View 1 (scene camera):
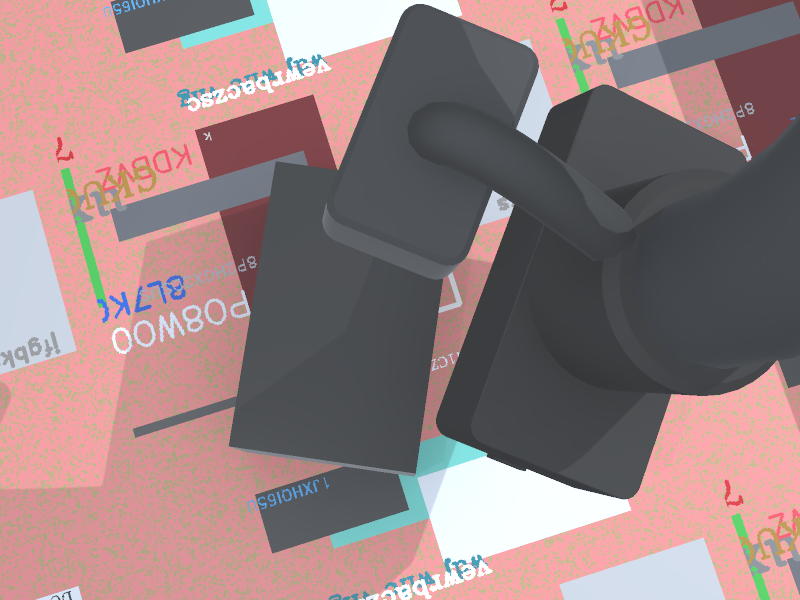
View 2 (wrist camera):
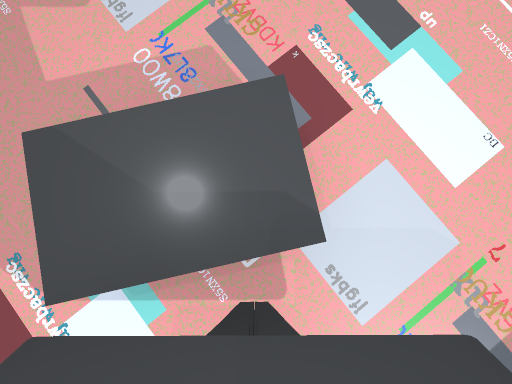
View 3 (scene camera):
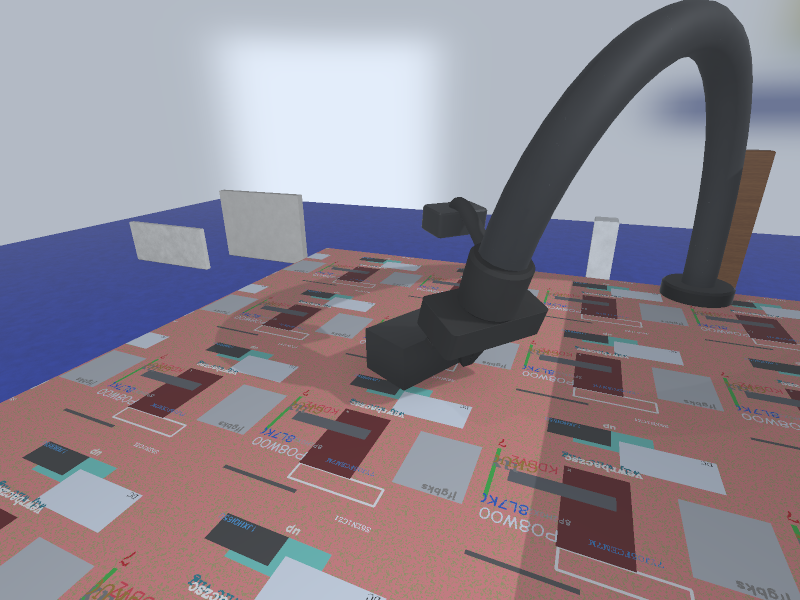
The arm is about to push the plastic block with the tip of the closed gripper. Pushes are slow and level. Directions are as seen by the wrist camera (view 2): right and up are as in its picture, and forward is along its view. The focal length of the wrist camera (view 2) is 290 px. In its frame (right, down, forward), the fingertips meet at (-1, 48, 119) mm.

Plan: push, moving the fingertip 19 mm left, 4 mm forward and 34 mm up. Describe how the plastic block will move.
It slides along with almost no turn.
